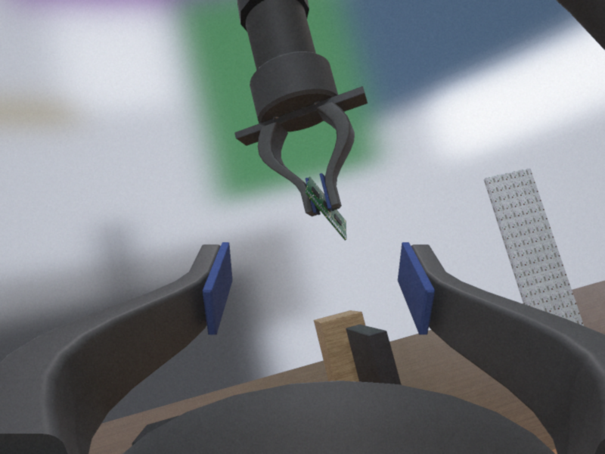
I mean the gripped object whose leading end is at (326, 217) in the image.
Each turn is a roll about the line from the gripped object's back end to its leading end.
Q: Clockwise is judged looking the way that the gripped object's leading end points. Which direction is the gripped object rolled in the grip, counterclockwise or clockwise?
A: clockwise
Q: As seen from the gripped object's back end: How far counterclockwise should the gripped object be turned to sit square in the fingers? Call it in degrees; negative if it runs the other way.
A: 18
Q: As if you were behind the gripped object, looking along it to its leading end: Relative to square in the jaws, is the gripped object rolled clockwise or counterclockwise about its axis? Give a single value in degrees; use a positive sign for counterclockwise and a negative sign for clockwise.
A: -18
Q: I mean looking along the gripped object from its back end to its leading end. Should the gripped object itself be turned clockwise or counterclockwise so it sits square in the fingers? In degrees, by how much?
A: 18° counterclockwise
